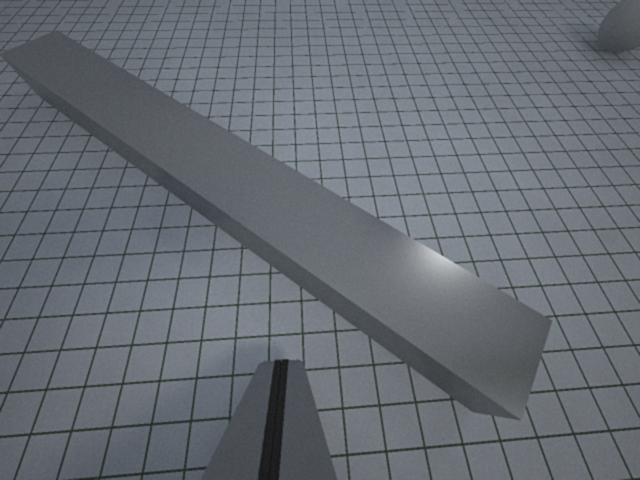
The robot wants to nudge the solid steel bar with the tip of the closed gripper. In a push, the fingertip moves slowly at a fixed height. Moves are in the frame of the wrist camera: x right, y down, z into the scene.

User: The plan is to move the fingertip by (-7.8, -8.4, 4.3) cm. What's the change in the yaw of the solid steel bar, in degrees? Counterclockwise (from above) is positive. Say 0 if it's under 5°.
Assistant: 0

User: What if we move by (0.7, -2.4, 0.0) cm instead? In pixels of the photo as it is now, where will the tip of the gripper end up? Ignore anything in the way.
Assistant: (305, 294)
